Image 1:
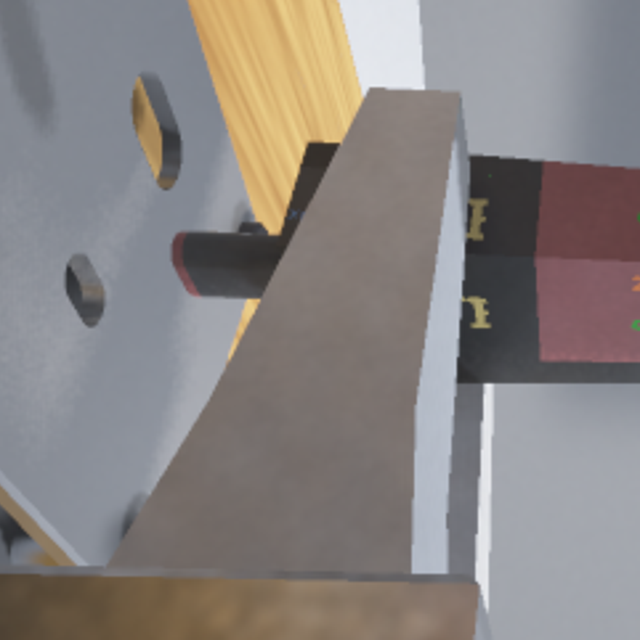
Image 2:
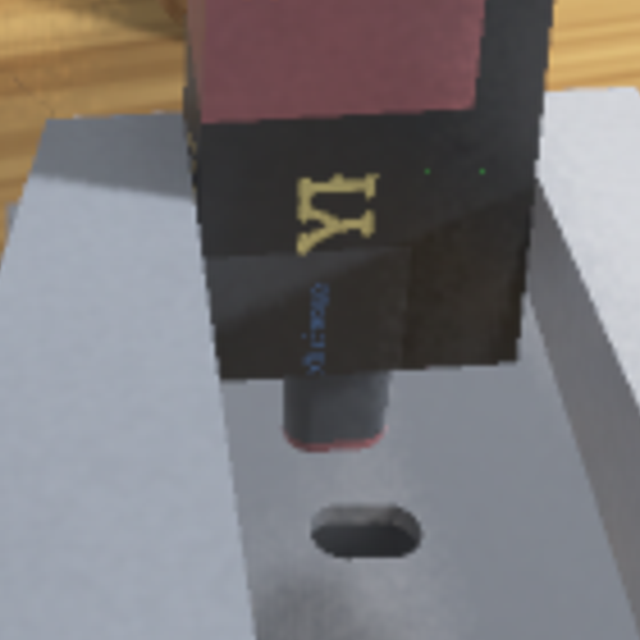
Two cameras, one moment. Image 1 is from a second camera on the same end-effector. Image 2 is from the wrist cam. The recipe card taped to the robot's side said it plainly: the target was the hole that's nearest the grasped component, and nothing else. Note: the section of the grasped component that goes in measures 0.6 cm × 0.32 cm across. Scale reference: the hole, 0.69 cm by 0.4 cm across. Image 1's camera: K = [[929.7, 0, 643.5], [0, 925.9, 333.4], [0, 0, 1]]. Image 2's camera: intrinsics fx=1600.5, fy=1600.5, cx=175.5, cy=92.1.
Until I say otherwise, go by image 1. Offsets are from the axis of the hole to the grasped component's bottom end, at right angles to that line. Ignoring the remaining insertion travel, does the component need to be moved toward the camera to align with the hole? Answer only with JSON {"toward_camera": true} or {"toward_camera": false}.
{"toward_camera": false}
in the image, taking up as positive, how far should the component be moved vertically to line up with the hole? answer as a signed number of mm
-3 mm
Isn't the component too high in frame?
Yes
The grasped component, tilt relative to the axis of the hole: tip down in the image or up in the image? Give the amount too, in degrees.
down, 2.3 degrees
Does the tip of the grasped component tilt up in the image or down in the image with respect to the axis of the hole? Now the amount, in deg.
down, 2.3 degrees
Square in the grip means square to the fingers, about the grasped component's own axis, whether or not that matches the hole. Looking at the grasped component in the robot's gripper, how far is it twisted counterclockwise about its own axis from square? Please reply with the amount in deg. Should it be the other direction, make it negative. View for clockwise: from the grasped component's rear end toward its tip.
0.0
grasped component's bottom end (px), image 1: [186, 264]
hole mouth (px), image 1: [85, 290]
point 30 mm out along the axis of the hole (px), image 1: [484, 319]
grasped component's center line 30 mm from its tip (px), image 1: [585, 279]
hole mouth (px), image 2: [365, 531]
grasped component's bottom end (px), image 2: [333, 430]
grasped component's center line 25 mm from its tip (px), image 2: [355, 85]
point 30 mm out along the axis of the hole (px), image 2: [436, 143]
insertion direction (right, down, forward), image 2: [-0.05, 0.80, 0.59]
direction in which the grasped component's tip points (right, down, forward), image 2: [0.01, 0.80, 0.59]
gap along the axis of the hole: 8 mm
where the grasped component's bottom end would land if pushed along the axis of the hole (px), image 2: [320, 516]
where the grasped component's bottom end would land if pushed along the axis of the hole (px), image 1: [78, 255]
